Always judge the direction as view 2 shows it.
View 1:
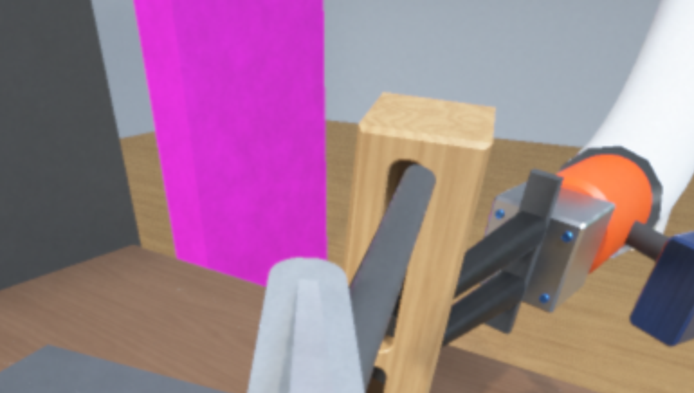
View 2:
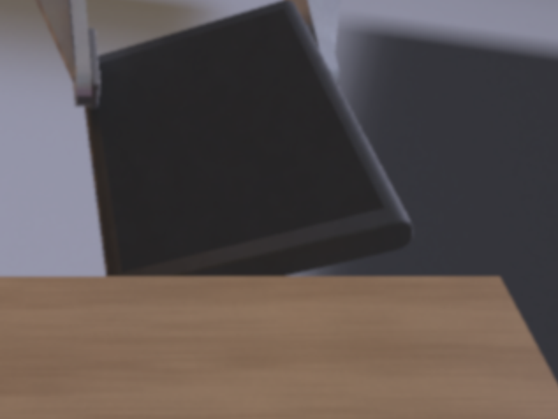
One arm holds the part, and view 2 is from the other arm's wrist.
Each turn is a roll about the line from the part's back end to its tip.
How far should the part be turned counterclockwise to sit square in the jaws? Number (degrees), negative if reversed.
-18
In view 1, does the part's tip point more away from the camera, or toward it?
Away
